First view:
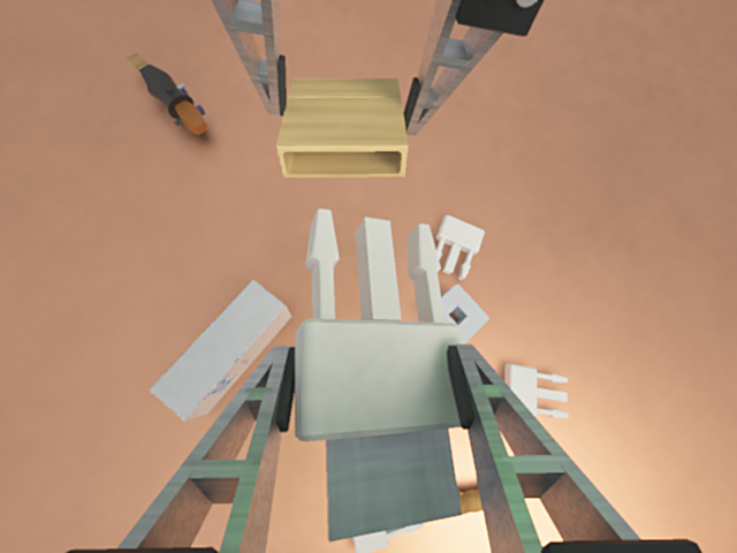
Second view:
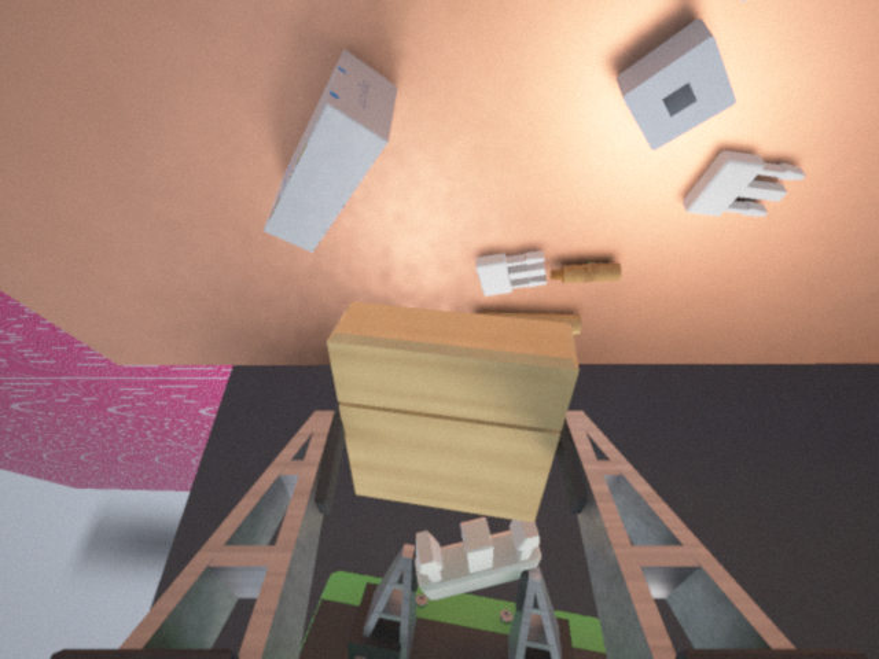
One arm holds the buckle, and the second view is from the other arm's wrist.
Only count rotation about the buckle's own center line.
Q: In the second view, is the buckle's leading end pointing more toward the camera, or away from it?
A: toward

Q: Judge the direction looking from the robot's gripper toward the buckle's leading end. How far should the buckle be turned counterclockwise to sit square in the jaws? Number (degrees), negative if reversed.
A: 20

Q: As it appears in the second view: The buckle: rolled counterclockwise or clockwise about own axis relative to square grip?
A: counterclockwise
